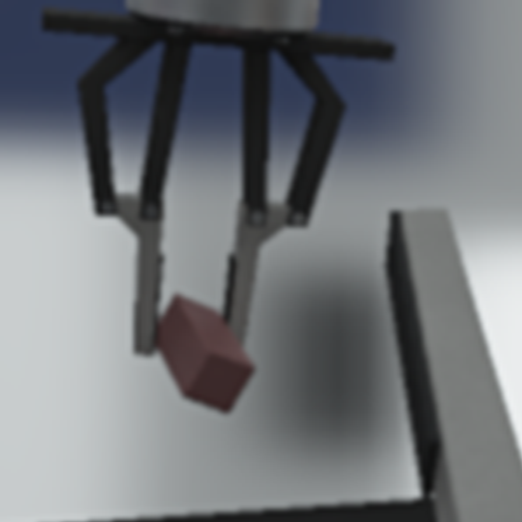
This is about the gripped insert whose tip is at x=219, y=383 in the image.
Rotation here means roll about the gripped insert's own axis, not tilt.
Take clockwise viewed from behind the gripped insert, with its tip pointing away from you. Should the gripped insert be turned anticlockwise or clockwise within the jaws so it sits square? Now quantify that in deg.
24° clockwise
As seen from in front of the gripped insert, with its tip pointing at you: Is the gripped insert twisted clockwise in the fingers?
Yes
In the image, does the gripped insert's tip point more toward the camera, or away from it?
Toward
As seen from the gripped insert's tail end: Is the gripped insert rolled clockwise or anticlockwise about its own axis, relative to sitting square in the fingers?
Anticlockwise
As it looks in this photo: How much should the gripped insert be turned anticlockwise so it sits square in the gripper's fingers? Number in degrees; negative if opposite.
24
